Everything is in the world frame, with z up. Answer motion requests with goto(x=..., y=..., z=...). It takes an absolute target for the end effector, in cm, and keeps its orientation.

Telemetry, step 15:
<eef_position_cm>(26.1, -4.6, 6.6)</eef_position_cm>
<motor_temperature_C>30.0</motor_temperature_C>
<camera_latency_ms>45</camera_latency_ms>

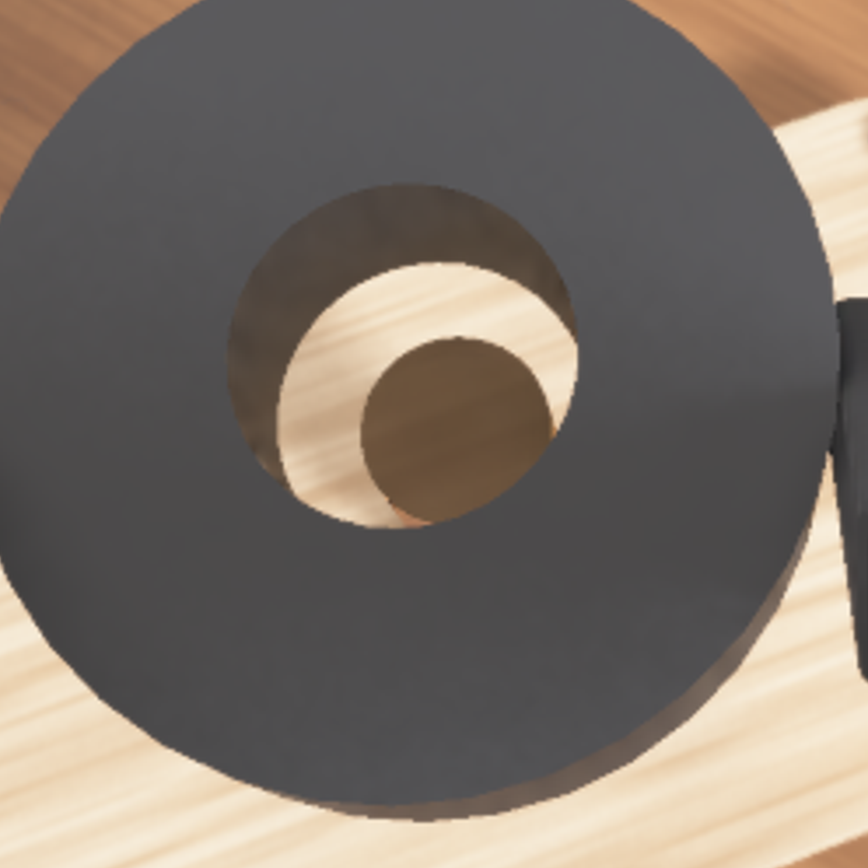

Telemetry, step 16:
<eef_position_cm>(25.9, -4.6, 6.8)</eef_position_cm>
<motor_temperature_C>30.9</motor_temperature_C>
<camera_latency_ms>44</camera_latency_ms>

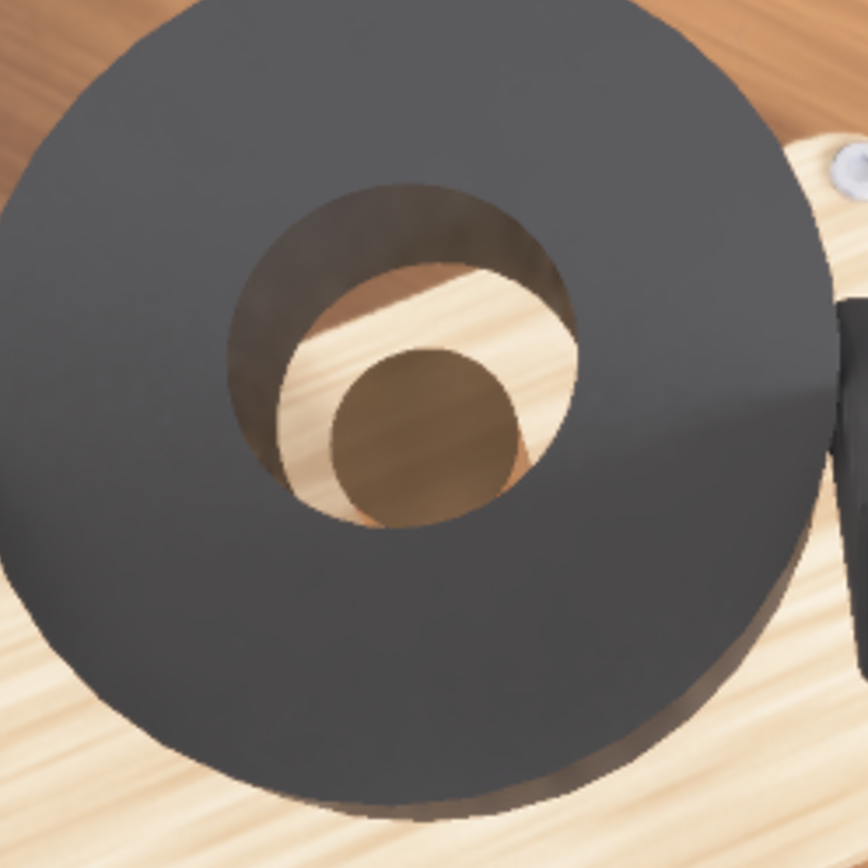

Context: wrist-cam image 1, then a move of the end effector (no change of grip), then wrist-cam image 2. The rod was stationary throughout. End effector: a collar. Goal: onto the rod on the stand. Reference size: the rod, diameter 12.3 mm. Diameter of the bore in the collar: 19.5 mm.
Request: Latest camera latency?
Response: 44 ms
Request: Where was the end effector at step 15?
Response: (26.1, -4.6, 6.6)
